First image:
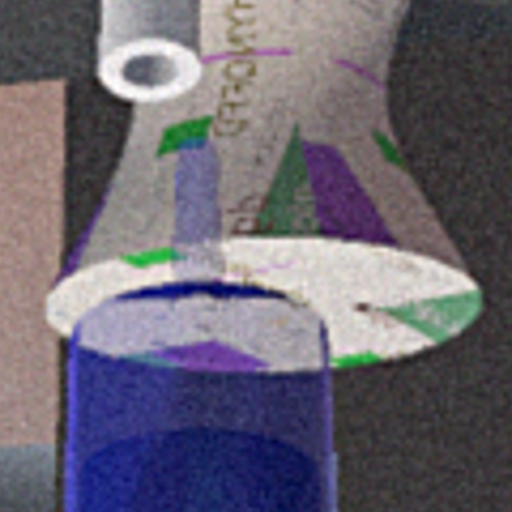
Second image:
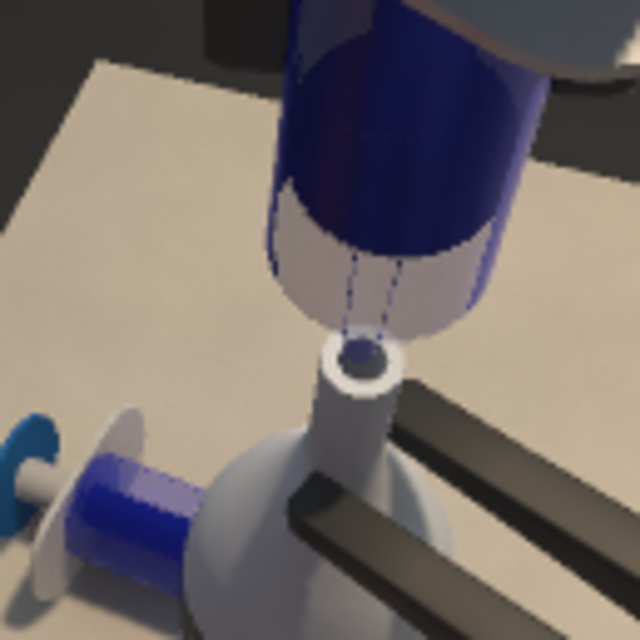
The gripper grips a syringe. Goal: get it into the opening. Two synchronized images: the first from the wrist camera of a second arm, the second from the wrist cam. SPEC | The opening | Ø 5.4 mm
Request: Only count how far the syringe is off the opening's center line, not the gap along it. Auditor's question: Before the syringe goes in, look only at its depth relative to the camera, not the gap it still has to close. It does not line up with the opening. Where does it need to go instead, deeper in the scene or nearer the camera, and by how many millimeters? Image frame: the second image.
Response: Deeper in the scene, 4.1 mm

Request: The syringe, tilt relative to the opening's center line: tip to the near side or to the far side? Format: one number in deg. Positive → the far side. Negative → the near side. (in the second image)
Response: 0

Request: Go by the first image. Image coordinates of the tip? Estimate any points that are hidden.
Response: [197, 149]

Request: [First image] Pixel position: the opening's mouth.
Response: [150, 71]

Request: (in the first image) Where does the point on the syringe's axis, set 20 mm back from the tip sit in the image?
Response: [198, 356]

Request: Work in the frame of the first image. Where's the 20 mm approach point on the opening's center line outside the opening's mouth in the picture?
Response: [149, 267]

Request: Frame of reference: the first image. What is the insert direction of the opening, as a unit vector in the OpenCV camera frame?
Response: [0.04, -0.92, 0.39]

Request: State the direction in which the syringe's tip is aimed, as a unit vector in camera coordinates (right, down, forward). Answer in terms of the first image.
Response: [0.04, -0.92, 0.39]

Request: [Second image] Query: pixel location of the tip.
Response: [358, 348]

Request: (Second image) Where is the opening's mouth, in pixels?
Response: [363, 360]

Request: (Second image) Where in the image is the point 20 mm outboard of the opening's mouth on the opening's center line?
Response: [386, 253]

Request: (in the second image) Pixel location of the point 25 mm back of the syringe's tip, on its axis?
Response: [389, 202]

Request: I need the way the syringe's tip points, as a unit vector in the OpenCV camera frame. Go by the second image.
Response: [-0.05, 0.35, 0.93]

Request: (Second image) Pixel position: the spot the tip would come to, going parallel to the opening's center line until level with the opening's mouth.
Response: [349, 391]

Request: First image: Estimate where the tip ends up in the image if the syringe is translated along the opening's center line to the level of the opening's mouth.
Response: [196, 65]
